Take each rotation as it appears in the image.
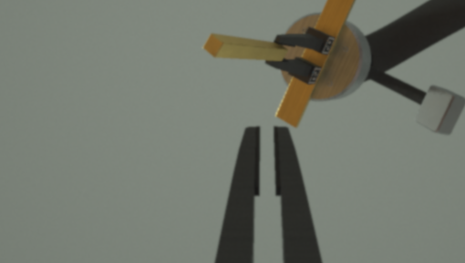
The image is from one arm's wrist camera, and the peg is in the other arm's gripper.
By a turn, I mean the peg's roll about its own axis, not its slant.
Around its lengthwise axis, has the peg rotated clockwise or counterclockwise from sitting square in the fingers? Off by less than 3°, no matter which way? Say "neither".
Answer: clockwise
